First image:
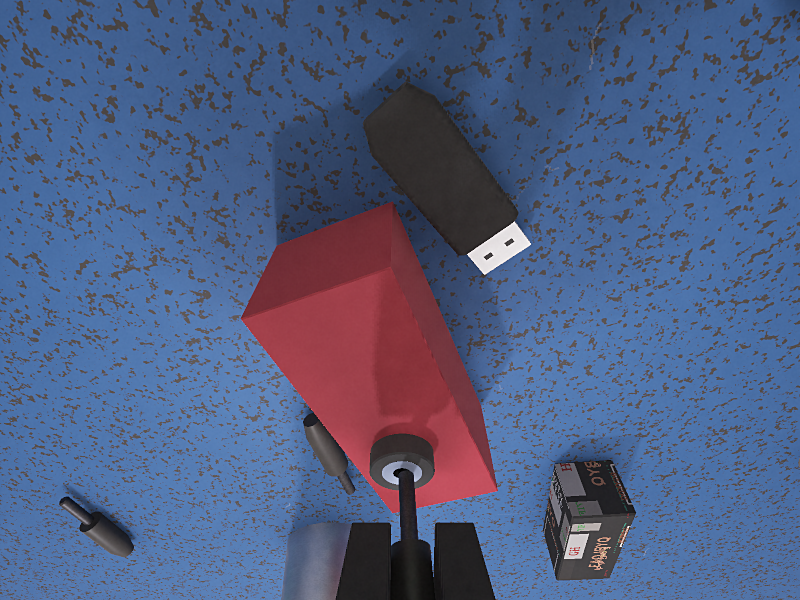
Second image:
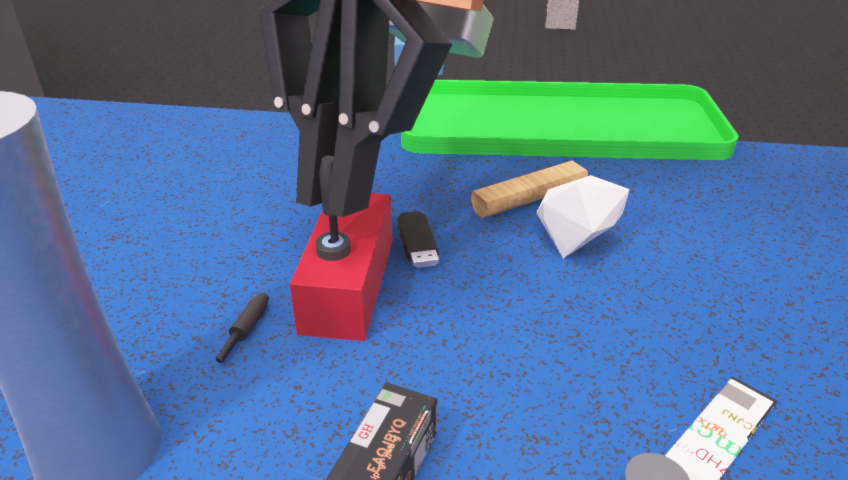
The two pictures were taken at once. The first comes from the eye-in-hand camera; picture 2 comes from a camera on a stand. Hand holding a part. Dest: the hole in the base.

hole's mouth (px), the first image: x=402, y=473
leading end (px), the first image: x=405, y=472
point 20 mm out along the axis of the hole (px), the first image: x=402, y=556
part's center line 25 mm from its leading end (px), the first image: x=412, y=583
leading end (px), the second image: x=334, y=240
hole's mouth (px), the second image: x=332, y=240
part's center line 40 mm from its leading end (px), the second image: x=329, y=170
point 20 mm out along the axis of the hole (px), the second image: x=329, y=206
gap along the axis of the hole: 0.2 mm
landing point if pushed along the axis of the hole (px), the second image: x=334, y=241
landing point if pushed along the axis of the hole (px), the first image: x=405, y=472

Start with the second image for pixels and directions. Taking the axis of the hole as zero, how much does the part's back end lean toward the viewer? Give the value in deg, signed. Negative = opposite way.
+3

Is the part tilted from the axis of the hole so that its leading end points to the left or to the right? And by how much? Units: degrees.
left, 1 degree

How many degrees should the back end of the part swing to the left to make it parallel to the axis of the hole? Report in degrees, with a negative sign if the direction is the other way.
+1

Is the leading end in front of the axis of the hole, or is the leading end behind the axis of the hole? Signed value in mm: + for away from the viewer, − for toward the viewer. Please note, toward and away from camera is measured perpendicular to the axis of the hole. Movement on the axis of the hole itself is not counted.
-0.2

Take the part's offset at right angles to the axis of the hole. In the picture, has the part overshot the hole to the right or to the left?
It has overshot to the right.

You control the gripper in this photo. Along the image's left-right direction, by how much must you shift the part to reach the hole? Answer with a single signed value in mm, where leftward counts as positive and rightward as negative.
+1.1 mm
